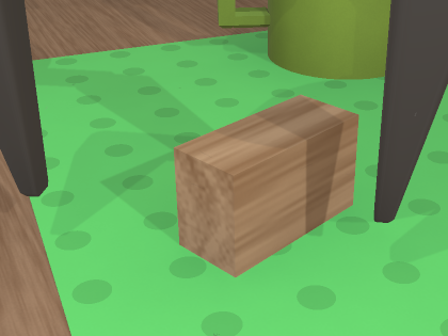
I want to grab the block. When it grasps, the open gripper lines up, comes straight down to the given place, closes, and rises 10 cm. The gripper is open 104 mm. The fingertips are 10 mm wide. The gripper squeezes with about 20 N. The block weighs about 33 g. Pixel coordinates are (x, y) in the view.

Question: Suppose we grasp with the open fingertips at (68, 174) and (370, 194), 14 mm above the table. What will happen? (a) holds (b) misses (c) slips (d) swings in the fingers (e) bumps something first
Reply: a
